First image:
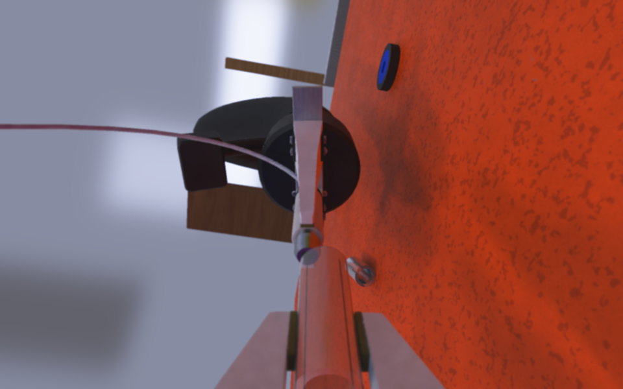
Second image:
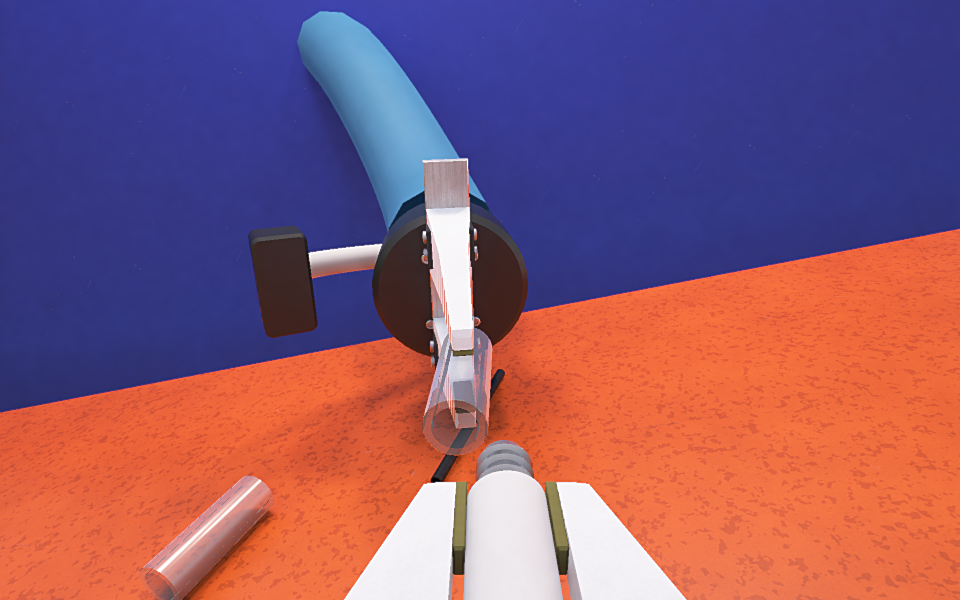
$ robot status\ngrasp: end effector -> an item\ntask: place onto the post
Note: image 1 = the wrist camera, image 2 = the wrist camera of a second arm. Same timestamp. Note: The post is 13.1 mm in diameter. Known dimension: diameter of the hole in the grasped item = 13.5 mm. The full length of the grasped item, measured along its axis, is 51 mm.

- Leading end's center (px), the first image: [323, 264]
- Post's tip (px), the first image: [307, 256]
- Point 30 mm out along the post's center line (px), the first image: [306, 301]
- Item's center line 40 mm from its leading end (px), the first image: [327, 353]
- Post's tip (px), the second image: [503, 458]
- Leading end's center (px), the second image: [454, 428]
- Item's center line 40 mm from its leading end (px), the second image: [465, 363]
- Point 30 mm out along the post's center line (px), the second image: [499, 393]
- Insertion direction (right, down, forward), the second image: [0.00, 0.34, -0.94]
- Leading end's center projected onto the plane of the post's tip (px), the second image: [450, 482]
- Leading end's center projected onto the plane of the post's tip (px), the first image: [322, 233]
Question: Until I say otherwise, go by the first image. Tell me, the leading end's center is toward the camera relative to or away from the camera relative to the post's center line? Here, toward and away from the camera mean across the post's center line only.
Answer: Toward
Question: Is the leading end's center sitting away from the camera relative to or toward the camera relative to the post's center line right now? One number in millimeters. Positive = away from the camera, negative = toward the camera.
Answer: -13
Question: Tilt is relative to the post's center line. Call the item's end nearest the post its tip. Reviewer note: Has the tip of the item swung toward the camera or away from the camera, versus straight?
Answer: The tip has swung 2.6° toward the camera.
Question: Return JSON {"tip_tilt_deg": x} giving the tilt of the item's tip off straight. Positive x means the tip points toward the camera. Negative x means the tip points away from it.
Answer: {"tip_tilt_deg": 2.6}
